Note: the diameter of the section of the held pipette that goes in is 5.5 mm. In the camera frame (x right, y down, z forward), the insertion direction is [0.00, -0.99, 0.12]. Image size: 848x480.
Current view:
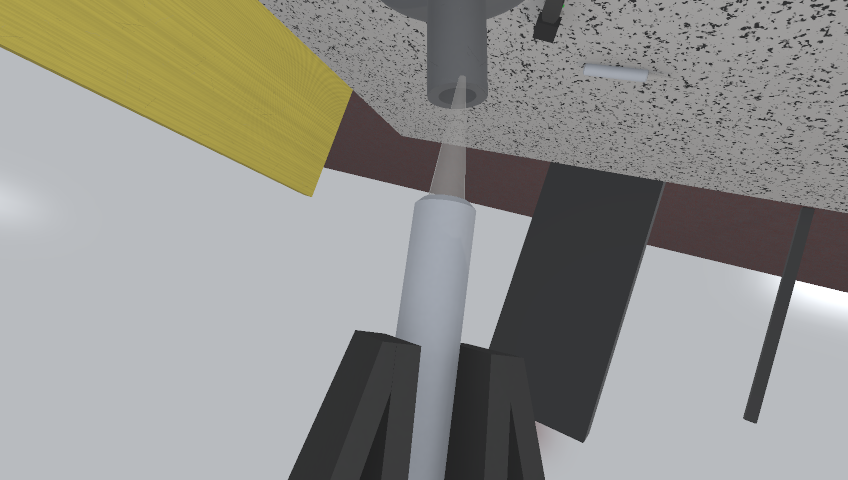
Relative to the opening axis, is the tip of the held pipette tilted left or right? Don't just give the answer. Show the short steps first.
Tip at (462, 77)
50 mm back along its center line: (417, 419)
If it were straight, that would be at (466, 418)
The difference has a component of 48.0 px left
At about 7.34 px/mm, that's 48.0 / 7.34 = 6.5 mm
Its back end leans asin(6.5 / 50) = 7° that way, so its tip points right
Answer: right
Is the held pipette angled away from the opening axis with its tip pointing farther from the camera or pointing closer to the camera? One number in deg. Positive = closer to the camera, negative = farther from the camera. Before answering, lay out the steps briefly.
If it were straight, the held pipette would be seen about 63° from end-on
It's seen about 60° from end-on
Its back end leans 63 - 60 = 3° closer to the camera, so its tip points farther from the camera
Answer: -3
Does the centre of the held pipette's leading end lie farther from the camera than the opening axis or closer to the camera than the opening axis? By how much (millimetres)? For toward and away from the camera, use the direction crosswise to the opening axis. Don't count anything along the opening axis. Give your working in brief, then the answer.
Tip at (462, 77), opening at (457, 96)
Gap along the axis ≈ 0.2 mm
Pushed straight in, it lands at (462, 75)
Its miss has a component of 20.3 px closer to the camera
Scale that way ≈ 2.89 px/mm
Offset = 20.3 / 2.89 = 7.0 mm
Answer: closer, 7.0 mm
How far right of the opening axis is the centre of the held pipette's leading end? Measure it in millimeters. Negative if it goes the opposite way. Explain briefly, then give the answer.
Tip at (462, 77), opening at (457, 96)
Gap along the axis ≈ 0.2 mm
Pushed straight in, it lands at (462, 75)
Its miss has a component of 5.3 px right
Scale that way ≈ 6.25 px/mm
Offset = 5.3 / 6.25 = 0.8 mm
Answer: 0.8
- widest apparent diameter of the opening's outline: 38 px
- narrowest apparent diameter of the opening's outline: 17 px
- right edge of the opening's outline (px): (476, 95)
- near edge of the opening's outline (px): (457, 87)
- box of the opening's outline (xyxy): [438, 87, 476, 104]
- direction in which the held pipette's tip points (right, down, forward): [0.14, -0.98, 0.17]
